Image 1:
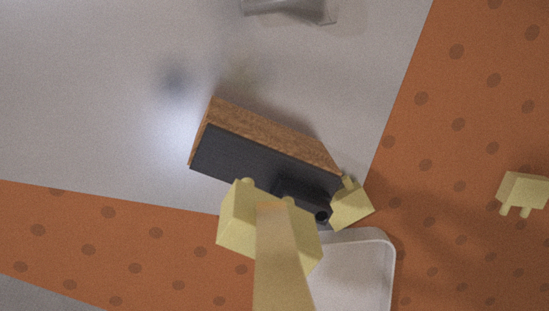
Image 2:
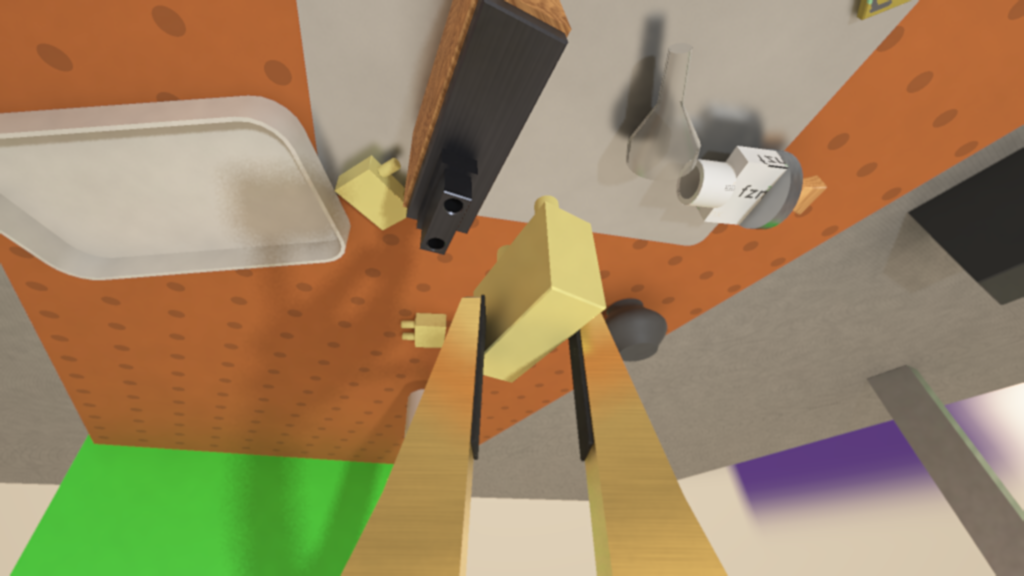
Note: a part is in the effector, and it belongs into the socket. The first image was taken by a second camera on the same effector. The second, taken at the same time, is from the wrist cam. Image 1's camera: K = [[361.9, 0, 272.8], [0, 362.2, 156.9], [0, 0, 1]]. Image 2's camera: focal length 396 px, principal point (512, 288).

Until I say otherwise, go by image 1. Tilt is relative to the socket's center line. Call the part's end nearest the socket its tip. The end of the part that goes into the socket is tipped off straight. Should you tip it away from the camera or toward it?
away

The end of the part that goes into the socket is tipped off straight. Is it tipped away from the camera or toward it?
toward

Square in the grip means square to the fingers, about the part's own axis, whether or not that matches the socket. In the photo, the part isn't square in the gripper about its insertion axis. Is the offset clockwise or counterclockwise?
Clockwise

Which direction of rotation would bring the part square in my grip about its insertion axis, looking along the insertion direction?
Counterclockwise

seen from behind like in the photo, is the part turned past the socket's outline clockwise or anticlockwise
clockwise

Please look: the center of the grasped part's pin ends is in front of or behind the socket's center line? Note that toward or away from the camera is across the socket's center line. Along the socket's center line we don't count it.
In front
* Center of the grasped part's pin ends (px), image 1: (267, 192)
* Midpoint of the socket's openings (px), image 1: (305, 210)
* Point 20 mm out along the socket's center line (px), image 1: (311, 228)
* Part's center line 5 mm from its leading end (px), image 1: (267, 198)
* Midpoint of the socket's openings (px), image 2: (444, 226)
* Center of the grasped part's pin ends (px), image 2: (525, 229)
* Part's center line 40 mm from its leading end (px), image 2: (528, 335)
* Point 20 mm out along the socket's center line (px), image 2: (442, 263)
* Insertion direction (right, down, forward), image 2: [-0.08, -0.79, 0.60]
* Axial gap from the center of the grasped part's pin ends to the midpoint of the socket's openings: 30.3 mm
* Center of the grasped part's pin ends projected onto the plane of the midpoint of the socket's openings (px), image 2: (517, 170)
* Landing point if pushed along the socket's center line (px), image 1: (263, 167)

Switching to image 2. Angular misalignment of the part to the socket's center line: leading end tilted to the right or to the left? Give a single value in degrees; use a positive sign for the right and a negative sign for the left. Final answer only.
5

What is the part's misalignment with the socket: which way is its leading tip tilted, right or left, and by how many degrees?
Right, 5 degrees
